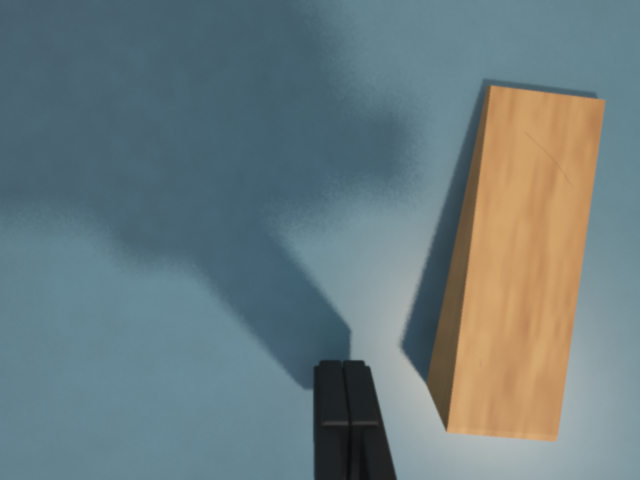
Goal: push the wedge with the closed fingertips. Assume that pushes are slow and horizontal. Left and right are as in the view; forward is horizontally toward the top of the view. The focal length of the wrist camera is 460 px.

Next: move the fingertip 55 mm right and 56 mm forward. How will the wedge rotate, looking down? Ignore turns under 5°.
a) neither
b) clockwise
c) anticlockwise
b
